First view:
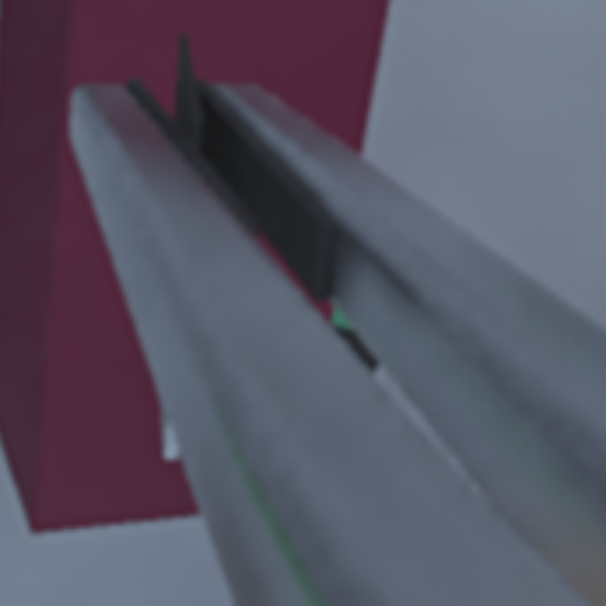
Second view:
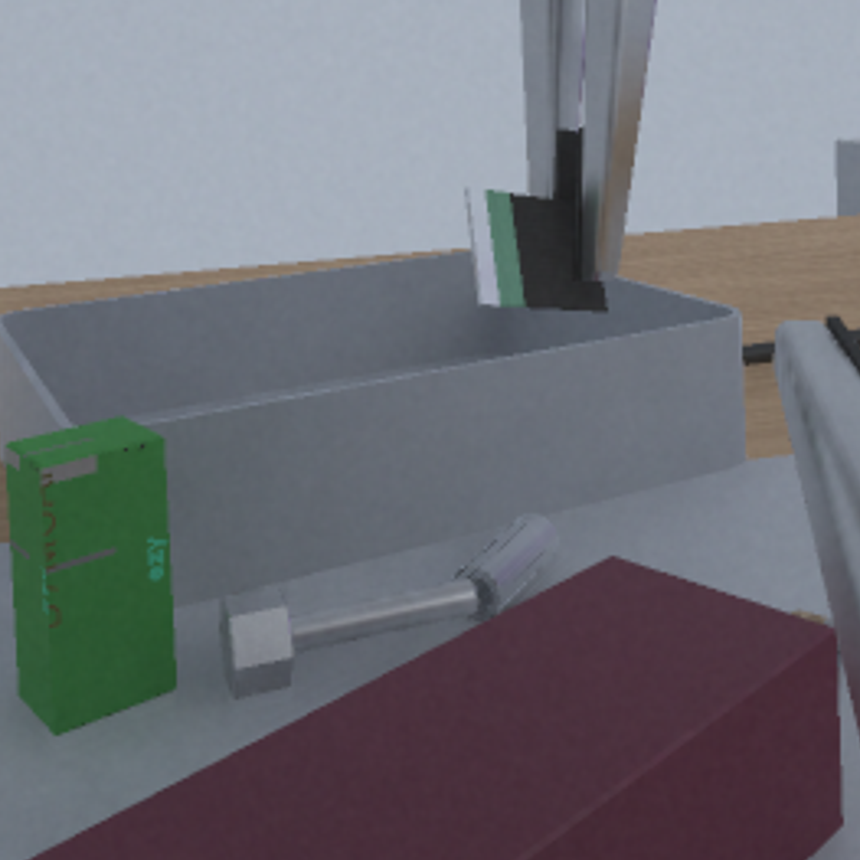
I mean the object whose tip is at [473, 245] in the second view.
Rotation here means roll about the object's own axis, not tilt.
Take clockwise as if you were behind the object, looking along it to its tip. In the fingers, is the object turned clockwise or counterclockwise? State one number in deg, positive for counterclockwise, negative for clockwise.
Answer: -16

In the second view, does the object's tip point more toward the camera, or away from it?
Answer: toward

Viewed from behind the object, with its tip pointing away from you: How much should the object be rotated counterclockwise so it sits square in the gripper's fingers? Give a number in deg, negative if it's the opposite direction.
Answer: +16

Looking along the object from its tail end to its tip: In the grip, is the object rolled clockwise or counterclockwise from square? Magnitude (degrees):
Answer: 16° clockwise
